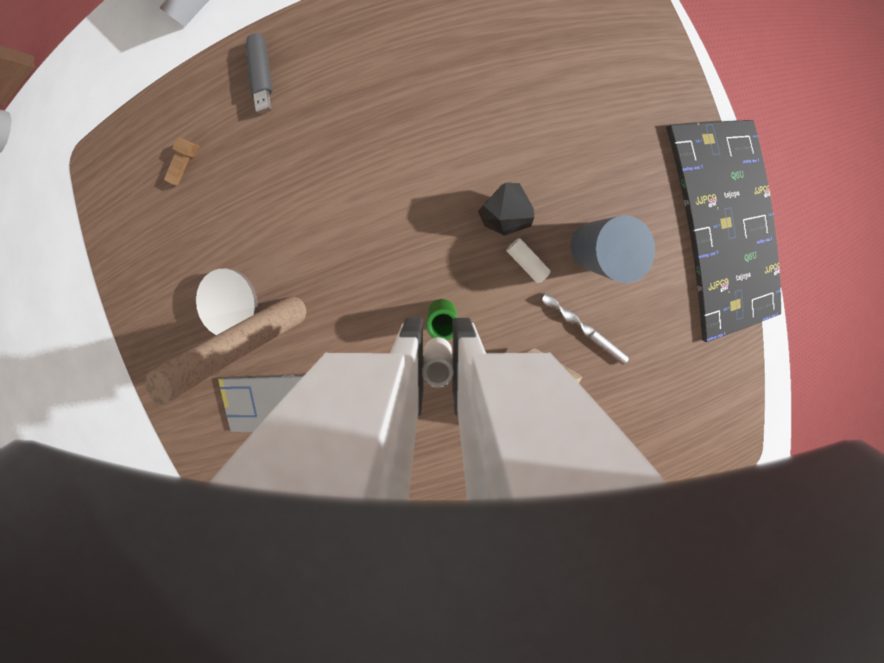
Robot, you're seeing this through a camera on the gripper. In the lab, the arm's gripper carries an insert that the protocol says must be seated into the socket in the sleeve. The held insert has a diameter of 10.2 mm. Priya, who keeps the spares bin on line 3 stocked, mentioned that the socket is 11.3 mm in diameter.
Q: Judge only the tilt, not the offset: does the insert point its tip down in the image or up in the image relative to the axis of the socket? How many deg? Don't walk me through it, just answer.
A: 0 deg
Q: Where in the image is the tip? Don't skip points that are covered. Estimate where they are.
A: (437, 350)
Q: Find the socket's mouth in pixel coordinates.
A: (442, 325)
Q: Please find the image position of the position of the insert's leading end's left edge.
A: (424, 350)
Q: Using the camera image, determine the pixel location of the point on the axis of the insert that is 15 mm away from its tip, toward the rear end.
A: (437, 362)
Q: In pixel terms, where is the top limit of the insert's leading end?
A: (437, 337)
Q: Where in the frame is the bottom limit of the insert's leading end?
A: (437, 363)
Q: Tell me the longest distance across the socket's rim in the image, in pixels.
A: 24
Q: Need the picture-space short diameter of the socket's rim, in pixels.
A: 23
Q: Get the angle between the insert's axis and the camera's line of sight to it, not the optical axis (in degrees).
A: 16
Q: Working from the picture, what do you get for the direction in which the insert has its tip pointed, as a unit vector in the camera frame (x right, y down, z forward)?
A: [0.00, -0.22, 0.98]
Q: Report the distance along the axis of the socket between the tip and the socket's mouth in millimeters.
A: Unclear when looking along the axis: roughly 31 to 52 mm. A side view would settle it.
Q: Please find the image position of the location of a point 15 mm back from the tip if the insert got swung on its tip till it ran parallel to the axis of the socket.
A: (437, 362)
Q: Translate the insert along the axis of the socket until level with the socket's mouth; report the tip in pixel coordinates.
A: (437, 326)
